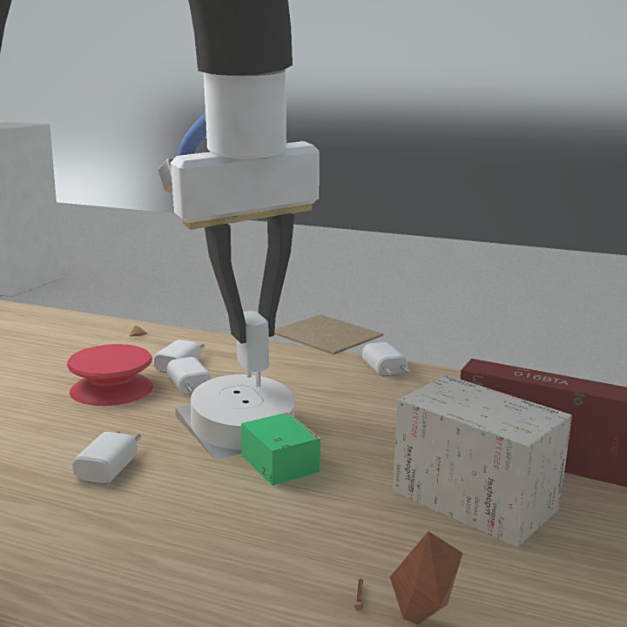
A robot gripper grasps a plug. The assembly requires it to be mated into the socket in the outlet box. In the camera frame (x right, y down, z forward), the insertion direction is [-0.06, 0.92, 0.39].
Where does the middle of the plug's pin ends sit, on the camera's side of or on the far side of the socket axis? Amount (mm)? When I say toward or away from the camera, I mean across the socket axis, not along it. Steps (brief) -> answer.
Leading end at (253, 381), socket at (241, 396)
Gap along the axis ≈ 7.1 mm
Pushed straight in, it lands at (253, 388)
Its miss has a component of 8.8 px away from the camera
Scale that way ≈ 0.54 px/mm
Offset = 8.8 / 0.54 = 16.3 mm
Answer: 16.3 mm to the far side
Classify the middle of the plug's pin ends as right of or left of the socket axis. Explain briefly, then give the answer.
Leading end at (253, 381), socket at (241, 396)
Gap along the axis ≈ 7.1 mm
Pushed straight in, it lands at (253, 388)
Its miss has a component of 12.0 px right
Scale that way ≈ 1.11 px/mm
Offset = 12.0 / 1.11 = 10.8 mm
Answer: Right
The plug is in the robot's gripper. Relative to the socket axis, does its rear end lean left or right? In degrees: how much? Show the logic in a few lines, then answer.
Leading end at (253, 381)
50 mm back along its center line: (252, 332)
If it were straight, that would be at (255, 331)
The difference has a component of 3.5 px left
At about 1.14 px/mm, that's 3.5 / 1.14 = 3.1 mm
Its rear end leans asin(3.1 / 50) = 4° that way, so its leading end points right
Answer: 4° left
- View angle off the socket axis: 61°
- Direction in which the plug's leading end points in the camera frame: [0.00, 0.91, 0.42]
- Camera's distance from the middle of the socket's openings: 69.1 cm
